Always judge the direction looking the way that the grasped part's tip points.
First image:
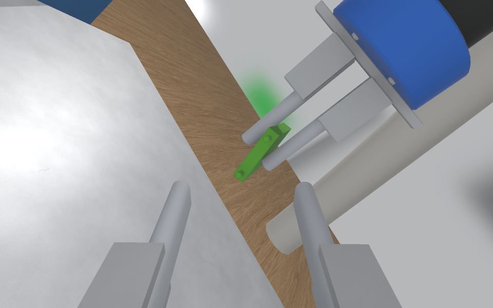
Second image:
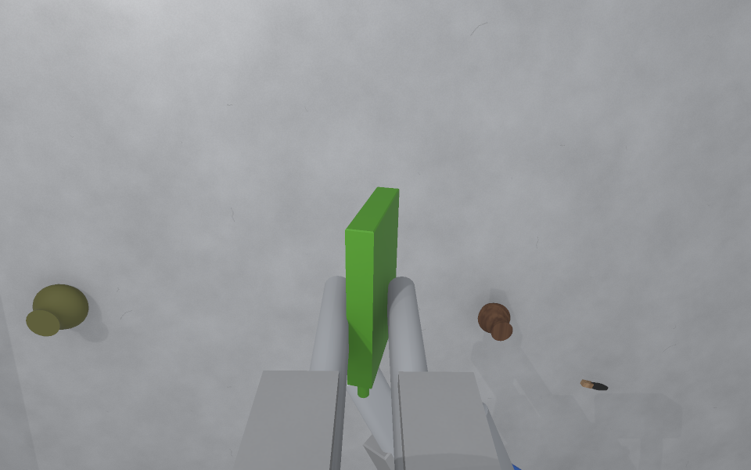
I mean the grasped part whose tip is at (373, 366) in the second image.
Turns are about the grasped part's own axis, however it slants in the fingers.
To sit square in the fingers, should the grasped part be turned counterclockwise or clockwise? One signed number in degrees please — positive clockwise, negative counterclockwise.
-13

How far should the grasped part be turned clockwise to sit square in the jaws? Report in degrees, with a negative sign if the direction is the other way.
-13

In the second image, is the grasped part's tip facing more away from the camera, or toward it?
Away
